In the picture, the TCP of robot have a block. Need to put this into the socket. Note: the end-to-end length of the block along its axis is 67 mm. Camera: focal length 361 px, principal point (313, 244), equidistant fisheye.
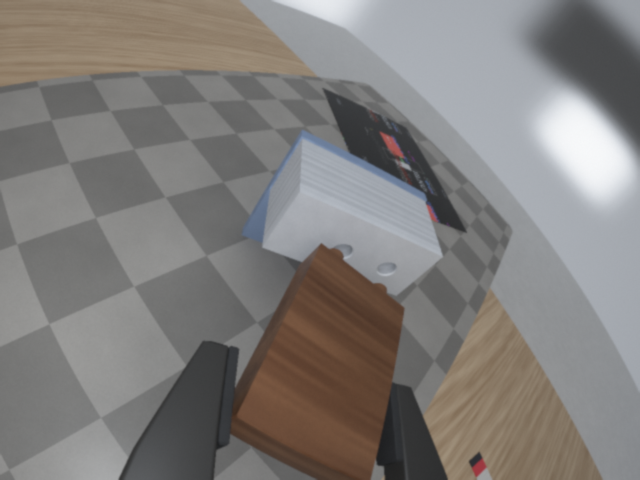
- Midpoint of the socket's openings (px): (365, 260)
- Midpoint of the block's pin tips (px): (357, 271)
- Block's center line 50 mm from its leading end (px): (315, 397)
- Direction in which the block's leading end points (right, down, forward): [0.29, -0.56, 0.77]
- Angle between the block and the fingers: 20°
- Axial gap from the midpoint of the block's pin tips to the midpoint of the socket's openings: 7.1 mm
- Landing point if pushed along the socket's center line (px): (355, 256)
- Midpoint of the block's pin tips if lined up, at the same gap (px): (367, 276)

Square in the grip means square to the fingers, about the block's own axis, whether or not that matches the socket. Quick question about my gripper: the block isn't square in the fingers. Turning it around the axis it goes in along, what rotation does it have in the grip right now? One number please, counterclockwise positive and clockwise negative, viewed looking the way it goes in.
-4°

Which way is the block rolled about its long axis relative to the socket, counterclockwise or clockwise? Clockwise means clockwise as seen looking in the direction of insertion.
Clockwise

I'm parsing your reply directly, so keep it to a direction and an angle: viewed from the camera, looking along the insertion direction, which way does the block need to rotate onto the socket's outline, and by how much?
counterclockwise 4°

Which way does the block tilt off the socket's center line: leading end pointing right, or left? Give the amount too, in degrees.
Right, 15°

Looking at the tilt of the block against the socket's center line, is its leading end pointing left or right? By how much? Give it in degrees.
Right, 15°

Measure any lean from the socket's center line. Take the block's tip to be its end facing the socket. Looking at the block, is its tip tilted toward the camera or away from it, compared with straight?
away

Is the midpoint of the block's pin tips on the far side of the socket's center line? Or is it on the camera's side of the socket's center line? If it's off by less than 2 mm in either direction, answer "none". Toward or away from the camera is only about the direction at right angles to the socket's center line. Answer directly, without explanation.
Camera's side

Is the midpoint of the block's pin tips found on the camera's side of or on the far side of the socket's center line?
Camera's side
